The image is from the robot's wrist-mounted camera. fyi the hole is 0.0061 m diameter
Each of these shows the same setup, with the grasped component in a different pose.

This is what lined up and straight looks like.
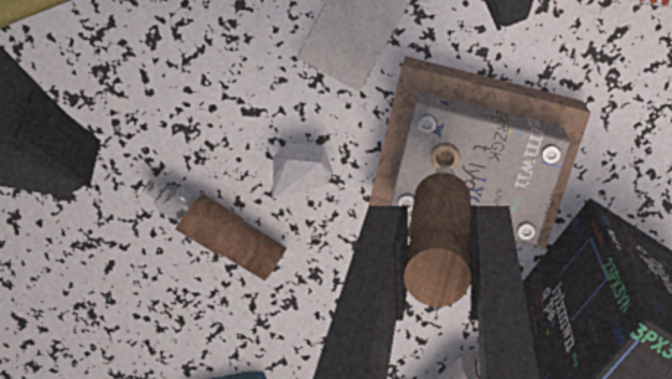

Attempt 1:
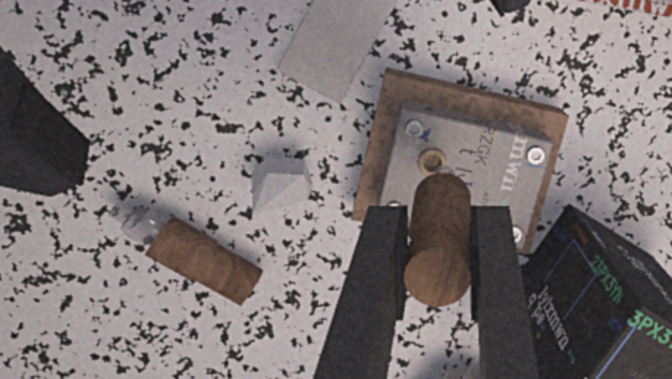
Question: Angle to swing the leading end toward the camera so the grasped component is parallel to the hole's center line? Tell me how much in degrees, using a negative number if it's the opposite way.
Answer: -3.3

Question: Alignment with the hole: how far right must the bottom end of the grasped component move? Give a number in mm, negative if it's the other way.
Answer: -3.2

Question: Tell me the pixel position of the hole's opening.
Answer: (432, 163)

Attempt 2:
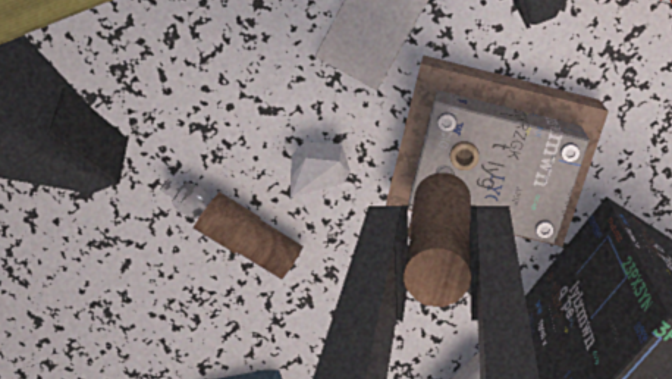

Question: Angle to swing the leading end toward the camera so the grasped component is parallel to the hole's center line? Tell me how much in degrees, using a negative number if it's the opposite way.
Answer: 0.0

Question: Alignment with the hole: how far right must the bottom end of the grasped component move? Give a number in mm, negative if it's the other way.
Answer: 6.5

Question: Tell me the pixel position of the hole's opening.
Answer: (464, 157)

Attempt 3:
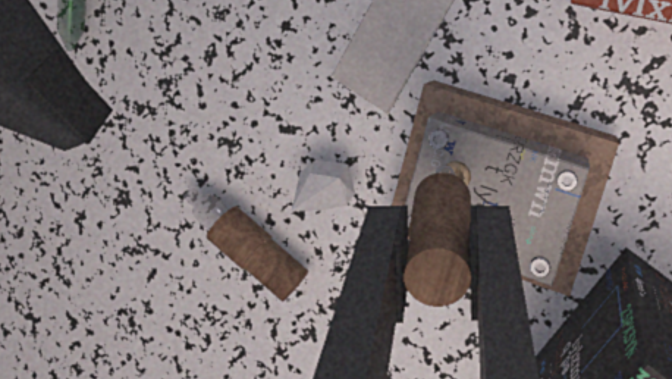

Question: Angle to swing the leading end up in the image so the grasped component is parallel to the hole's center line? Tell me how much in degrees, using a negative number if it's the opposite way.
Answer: -9.6

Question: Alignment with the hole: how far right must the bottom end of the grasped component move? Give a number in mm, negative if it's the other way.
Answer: 2.6

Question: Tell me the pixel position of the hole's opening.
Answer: (454, 177)

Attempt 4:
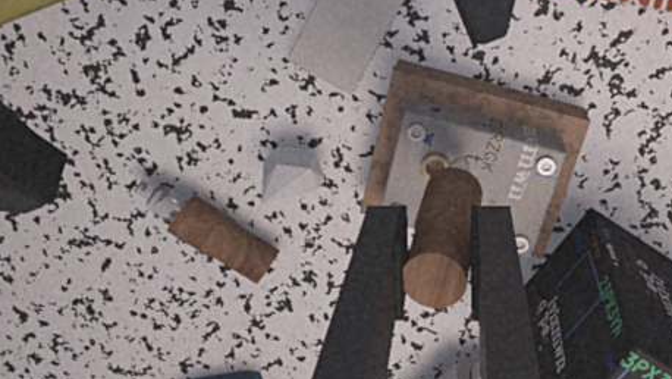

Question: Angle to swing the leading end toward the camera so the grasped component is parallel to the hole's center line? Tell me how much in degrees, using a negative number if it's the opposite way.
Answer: -2.8

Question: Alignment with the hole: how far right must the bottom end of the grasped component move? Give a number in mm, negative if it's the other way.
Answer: -7.8

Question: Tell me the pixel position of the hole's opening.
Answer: (435, 169)

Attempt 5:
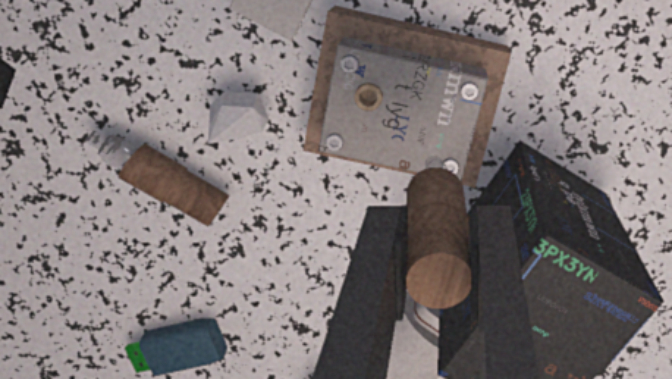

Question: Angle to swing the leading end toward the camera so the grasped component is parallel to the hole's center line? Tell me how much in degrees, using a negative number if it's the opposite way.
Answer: -2.5

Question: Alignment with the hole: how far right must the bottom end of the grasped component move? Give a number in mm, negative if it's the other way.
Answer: -26.3

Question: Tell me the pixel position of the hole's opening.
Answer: (367, 98)

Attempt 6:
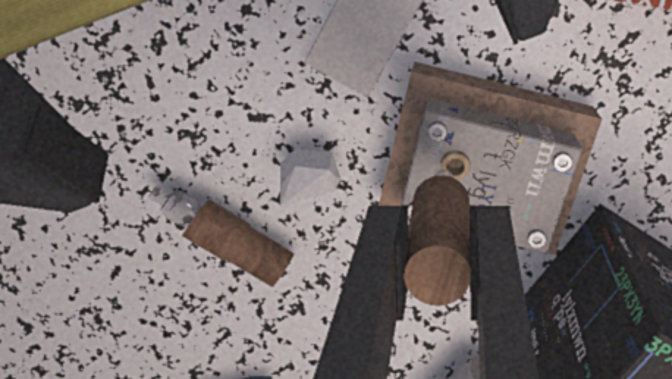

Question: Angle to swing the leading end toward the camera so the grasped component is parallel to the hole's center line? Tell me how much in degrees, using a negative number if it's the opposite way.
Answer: 3.0

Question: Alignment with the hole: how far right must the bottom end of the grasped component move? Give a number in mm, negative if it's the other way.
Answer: 4.1

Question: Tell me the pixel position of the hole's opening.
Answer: (455, 167)

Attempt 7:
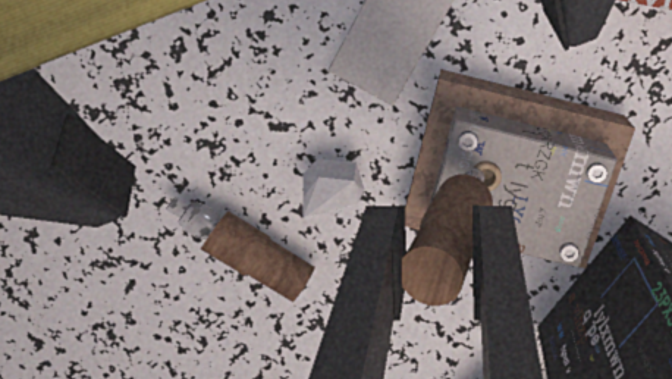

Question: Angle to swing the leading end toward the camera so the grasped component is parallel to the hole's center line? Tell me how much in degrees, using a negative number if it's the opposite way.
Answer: 1.8

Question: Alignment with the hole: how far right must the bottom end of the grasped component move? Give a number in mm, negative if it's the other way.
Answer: 3.2

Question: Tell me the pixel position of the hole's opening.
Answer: (486, 178)
